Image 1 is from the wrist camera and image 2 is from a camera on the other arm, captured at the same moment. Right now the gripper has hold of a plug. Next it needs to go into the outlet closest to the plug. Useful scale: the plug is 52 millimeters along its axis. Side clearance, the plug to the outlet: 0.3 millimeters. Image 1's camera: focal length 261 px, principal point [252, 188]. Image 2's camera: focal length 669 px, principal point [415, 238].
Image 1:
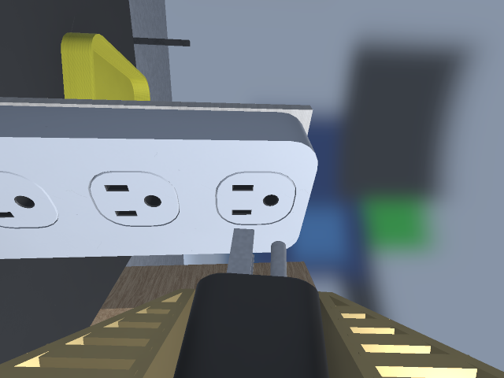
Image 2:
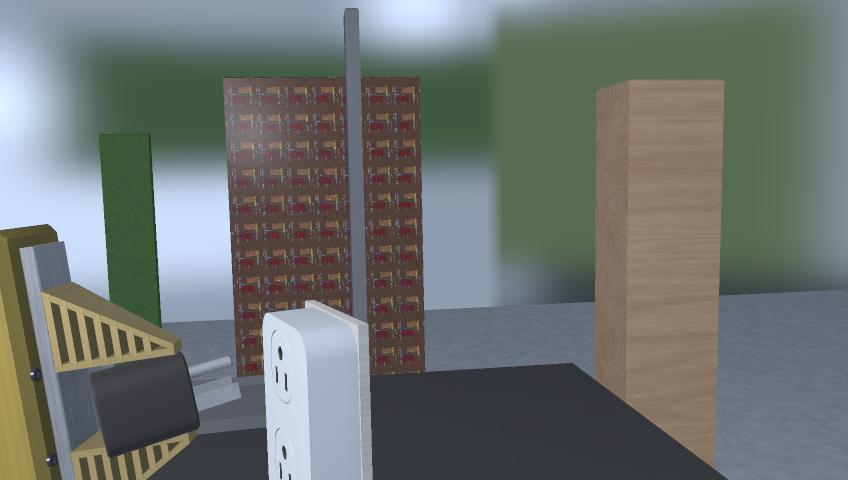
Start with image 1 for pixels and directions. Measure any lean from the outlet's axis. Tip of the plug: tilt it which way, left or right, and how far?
8° to the left
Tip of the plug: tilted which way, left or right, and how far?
8° to the right
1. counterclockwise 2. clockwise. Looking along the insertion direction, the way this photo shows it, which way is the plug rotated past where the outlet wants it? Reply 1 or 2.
1
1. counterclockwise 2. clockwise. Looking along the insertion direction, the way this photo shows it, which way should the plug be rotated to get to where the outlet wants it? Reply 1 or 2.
2
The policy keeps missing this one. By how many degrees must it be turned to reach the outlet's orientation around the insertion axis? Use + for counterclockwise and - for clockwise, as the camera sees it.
-3°
